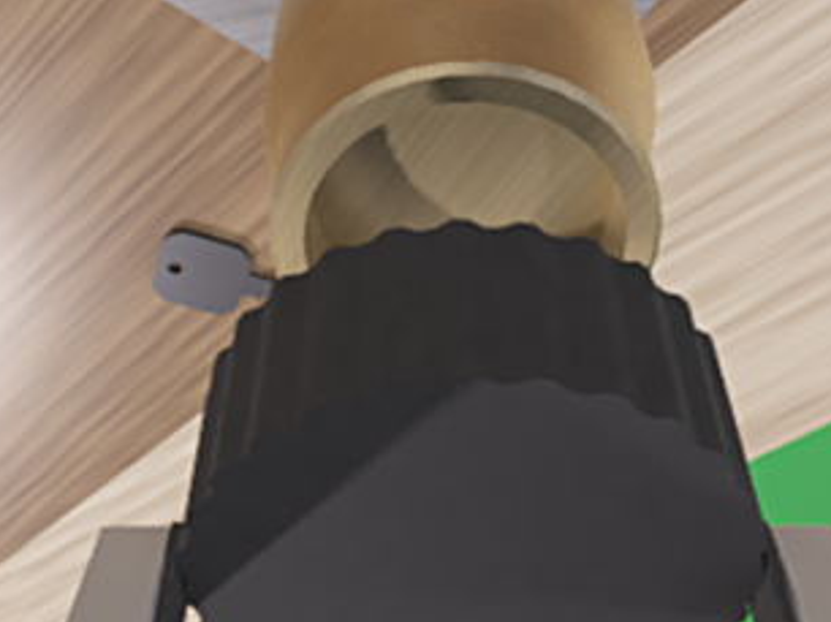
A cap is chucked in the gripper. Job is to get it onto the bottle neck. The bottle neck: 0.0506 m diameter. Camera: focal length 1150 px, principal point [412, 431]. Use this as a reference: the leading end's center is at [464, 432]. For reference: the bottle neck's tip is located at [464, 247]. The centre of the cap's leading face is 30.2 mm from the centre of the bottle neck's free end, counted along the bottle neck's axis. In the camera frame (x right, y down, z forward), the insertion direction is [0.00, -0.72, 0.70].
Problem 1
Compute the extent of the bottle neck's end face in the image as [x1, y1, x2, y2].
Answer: [277, 74, 654, 384]
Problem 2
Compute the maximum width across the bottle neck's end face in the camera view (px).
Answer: 379
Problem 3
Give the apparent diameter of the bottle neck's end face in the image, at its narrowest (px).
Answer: 309
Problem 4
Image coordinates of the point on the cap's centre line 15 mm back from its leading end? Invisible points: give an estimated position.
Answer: [468, 536]
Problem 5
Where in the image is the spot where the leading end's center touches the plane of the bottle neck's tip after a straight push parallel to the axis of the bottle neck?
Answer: [456, 266]
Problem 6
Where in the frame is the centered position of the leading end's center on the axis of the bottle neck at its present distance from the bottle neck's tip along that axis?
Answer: [473, 413]
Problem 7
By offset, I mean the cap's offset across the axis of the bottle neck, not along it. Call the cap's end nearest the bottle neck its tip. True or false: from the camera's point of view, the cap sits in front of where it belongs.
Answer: False
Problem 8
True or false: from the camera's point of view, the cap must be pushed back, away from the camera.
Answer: False
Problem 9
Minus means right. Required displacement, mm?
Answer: -1.1 mm
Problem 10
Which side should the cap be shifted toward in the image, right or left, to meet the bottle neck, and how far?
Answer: Right, 1.1 mm
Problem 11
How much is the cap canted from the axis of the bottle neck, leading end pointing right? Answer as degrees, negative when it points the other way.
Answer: 0
